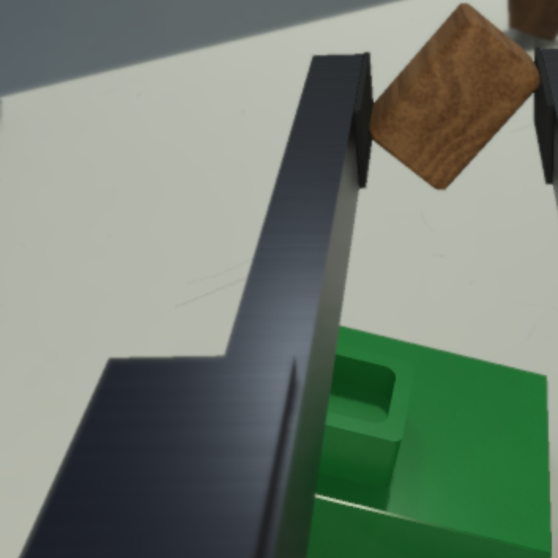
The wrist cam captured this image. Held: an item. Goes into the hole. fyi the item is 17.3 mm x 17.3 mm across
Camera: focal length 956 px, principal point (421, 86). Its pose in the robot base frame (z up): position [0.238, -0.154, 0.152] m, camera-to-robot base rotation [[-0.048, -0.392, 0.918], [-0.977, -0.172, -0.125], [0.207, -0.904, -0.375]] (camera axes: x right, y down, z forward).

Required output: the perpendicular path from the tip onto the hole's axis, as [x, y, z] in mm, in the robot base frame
[13.8, -1.8, 0.0]
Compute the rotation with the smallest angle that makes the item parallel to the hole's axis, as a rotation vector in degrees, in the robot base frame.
[-29, -5, 0]
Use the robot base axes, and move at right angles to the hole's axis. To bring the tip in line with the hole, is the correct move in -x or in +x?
+x
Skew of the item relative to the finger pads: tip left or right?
left
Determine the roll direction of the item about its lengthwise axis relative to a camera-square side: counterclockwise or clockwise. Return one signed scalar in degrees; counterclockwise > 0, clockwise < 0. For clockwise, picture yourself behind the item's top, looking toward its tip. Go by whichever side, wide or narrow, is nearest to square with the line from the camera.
14
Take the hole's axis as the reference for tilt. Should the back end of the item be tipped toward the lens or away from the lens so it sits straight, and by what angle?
Toward the lens, 10°
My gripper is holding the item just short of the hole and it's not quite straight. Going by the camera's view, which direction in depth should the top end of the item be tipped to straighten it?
Toward the camera
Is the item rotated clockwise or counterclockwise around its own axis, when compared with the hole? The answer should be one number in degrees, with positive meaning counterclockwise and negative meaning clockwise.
5
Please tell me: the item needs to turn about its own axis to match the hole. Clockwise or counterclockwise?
clockwise
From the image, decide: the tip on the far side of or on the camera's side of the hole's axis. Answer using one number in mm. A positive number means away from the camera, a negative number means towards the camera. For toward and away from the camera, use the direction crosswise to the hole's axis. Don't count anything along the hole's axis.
-13.9
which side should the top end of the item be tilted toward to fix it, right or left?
left
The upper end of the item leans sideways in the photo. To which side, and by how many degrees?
Right, 28°
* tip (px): (404, 150)
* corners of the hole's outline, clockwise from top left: (317, 349), (397, 369), (386, 426), (298, 404)
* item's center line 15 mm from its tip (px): (459, 88)
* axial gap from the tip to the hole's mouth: 65.2 mm
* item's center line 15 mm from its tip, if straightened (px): (421, 74)
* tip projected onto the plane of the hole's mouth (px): (340, 431)
